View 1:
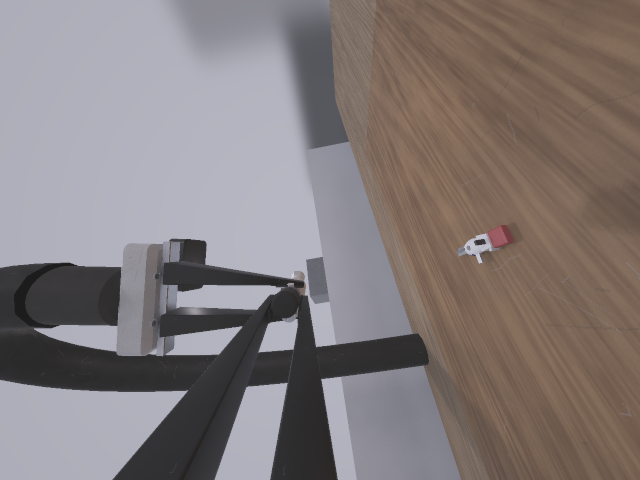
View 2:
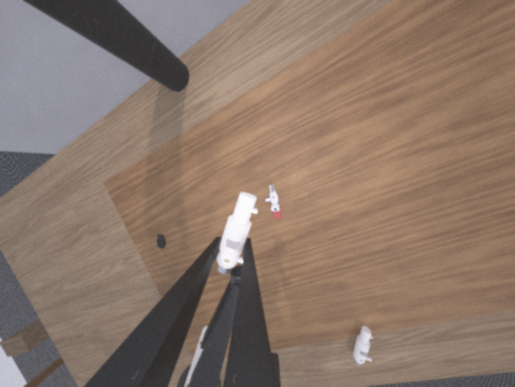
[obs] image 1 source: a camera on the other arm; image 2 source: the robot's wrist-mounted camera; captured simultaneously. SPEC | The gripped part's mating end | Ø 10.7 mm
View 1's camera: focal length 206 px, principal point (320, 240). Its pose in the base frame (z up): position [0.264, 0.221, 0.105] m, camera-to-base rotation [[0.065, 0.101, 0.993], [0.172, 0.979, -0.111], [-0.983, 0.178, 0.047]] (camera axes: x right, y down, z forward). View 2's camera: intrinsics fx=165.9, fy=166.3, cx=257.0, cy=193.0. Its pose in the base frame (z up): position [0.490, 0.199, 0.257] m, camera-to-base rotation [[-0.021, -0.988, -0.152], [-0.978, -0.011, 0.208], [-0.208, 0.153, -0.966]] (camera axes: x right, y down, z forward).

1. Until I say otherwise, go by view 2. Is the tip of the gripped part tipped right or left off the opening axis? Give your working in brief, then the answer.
Tip at (223, 269)
50 mm back along its center line: (242, 214)
If it were straight, that would be at (218, 210)
The difference has a component of 23.4 px right
At about 1.36 px/mm, that's 23.4 / 1.36 = 17.2 mm
Its back end leans asin(17.2 / 50) = 20° that way, so its tip points left
So: left
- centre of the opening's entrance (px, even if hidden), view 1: (289, 297)
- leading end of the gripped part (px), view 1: (288, 316)
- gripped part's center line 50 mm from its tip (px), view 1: (296, 283)
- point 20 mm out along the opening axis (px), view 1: (293, 293)
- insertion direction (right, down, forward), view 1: [0.01, -0.11, -0.99]
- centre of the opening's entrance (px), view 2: (239, 271)
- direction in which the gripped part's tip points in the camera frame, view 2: [-0.32, 0.92, 0.21]
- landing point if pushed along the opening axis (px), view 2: (223, 272)
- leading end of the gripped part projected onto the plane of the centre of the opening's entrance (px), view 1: (288, 317)
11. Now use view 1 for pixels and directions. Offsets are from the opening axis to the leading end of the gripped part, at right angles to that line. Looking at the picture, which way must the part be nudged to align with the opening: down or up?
Up
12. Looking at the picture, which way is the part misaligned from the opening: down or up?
Down
